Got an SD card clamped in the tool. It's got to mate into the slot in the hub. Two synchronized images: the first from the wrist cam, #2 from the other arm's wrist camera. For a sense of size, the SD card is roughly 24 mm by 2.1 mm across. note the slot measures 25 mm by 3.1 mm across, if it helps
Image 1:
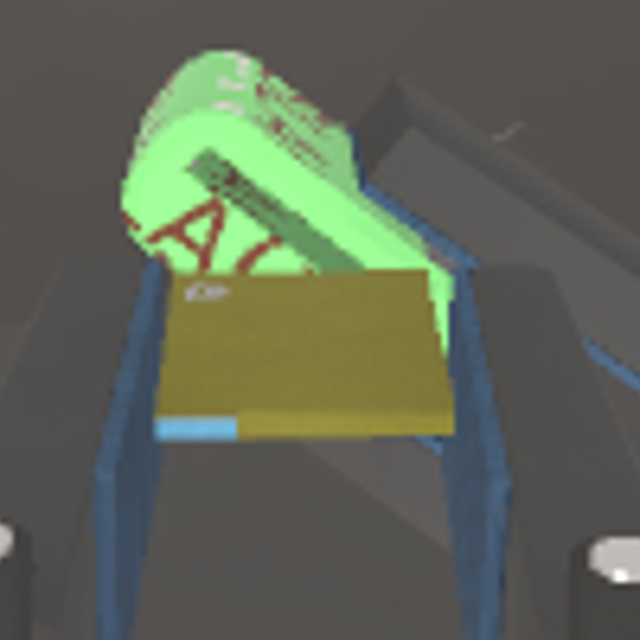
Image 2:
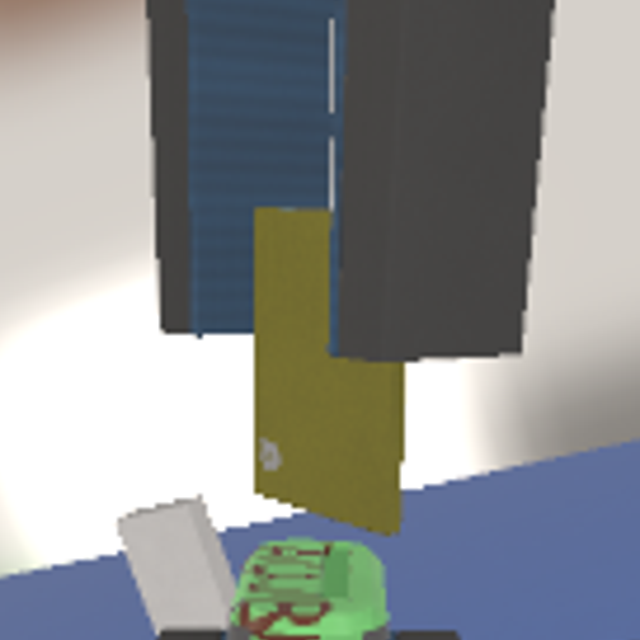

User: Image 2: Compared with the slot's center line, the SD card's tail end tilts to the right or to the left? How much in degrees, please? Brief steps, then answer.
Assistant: Leading end at (323, 513)
30 mm back along its center line: (329, 230)
If it were straight, that would be at (329, 230)
The difference has a component of 0.0 px to the right
At about 9.56 px/mm, that's 0.0 / 9.56 = 0.0 mm
Its tail end leans asin(0.0 / 30) = 0° that way
So: 0°
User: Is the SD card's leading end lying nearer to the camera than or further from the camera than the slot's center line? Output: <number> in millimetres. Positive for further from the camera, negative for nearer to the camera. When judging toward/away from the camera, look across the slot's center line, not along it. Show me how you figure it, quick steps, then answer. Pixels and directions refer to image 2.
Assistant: Image 2: leading end at (323, 513), slot at (335, 569)
Image 1: leading end at (300, 280), slot at (298, 235)
Let g be the gap along the axis, d the offset away from image 2's camera, and s the offset to the right in image 2
s ≈ -1.5 mm
In image 2 it looks 6.2 mm out along the axis: 0.97 g + 0.24 d = 6.2
In image 1 it looks 0.3 mm across the axis (right is positive): -0.8 d + 0.6 s = 0.3
Solving: g = 6.8 mm, d = -1.5 mm
So: -1.5
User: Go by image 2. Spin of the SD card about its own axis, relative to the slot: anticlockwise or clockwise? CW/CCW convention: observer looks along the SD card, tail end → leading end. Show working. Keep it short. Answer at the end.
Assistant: Across its leading end, its midline runs from (316, 515) to (330, 512)
Matched to the slot, that would run from (314, 513) to (332, 514)
So it's rolled about 39° anticlockwise
So: Anticlockwise
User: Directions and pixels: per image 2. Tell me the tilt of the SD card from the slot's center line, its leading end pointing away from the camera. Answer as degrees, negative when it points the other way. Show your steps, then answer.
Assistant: If it were straight, the SD card would be seen about 78° from end-on
It's seen about 77° from end-on
Its tail end leans 78 - 77 = 1° nearer to the camera, so its leading end points further from the camera
So: 1
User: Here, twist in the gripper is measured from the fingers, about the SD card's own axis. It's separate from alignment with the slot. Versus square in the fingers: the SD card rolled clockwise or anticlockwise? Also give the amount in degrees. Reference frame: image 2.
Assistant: Anticlockwise, 2°
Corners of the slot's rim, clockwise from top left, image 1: (206, 147), (406, 298), (386, 321), (187, 171)
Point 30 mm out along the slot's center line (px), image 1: (295, 353)
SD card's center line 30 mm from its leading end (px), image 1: (305, 415)
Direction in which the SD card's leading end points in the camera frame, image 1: [0.01, -0.41, 0.91]
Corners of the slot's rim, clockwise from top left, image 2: (324, 544), (348, 545), (349, 598), (320, 597)
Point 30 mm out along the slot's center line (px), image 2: (342, 297)
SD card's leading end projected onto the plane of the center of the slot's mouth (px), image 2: (322, 572)
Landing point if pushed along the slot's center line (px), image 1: (300, 256)
